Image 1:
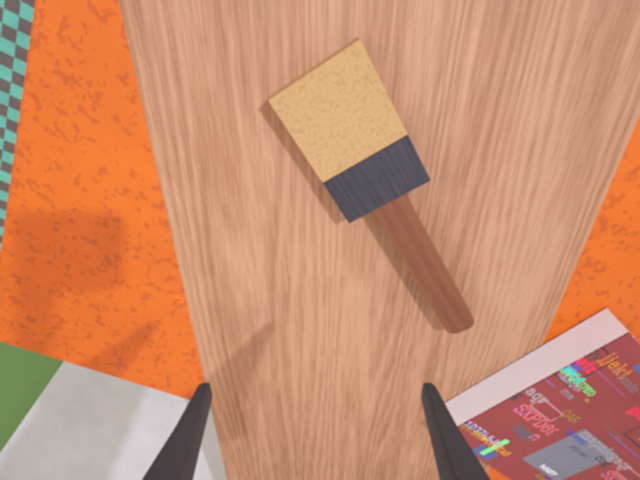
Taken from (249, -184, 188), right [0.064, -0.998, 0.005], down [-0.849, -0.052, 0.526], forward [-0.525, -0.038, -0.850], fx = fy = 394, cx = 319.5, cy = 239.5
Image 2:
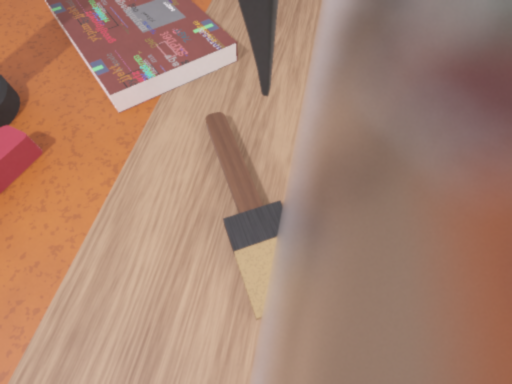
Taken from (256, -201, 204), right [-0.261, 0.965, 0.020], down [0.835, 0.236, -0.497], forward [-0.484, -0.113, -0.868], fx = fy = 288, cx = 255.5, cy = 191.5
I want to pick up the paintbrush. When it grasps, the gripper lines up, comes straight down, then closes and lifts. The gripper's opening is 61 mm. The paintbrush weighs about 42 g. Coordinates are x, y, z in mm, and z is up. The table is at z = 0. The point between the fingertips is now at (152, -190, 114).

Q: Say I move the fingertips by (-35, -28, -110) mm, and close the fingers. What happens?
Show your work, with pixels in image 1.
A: Open fingertips: (309, 269) and (415, 269)
Their height above the table: 4 mm
Way in: a finger hits the paintbrush at (417, 281).
Answer: A finger hits the paintbrush on the way in.

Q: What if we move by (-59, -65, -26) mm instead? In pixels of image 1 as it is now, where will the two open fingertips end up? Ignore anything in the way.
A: (389, 432) and (531, 432)

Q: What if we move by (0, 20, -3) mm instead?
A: (146, 376) and (353, 376)

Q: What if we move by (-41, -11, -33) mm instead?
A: (263, 388) and (409, 388)

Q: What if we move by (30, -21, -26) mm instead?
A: (291, 256) and (489, 256)

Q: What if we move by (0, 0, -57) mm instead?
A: (243, 272) and (390, 272)

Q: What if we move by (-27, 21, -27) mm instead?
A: (177, 372) and (337, 372)

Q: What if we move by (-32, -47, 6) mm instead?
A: (361, 475) and (549, 475)

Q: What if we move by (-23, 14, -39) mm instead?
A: (203, 343) and (355, 343)
